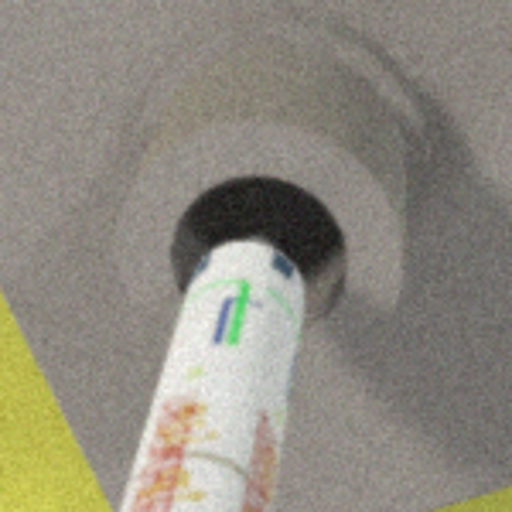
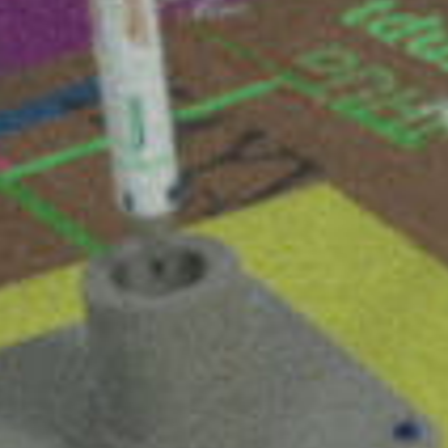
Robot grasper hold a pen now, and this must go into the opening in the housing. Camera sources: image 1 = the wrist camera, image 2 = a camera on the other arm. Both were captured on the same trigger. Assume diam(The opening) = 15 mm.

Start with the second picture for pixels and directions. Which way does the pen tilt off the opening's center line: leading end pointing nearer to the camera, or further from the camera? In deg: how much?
0 deg
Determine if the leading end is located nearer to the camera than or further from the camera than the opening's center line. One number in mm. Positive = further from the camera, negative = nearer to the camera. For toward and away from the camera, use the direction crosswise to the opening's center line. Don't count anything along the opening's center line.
-2.2
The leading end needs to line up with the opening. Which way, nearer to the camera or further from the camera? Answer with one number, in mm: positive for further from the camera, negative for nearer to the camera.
2.2
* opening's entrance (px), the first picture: (259, 260)
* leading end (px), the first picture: (261, 236)
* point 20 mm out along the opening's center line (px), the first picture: (236, 360)
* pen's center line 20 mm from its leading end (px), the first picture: (238, 335)
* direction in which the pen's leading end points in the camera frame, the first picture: [0.01, -0.47, 0.88]
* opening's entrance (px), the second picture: (159, 270)
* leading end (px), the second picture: (159, 276)
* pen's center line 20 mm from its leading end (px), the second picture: (142, 156)
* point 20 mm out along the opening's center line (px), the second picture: (142, 150)
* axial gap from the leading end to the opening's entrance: 0.2 mm
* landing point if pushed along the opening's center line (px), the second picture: (159, 277)
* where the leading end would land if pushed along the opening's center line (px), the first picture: (261, 235)
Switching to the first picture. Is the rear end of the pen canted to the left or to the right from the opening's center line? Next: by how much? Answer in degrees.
0 deg
